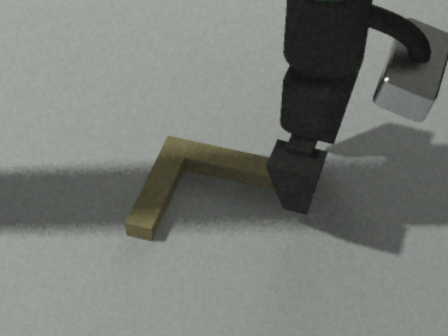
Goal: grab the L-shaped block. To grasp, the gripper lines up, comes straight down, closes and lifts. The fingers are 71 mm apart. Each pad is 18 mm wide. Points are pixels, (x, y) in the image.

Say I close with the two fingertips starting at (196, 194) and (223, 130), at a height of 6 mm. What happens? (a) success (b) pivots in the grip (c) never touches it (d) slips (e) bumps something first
a
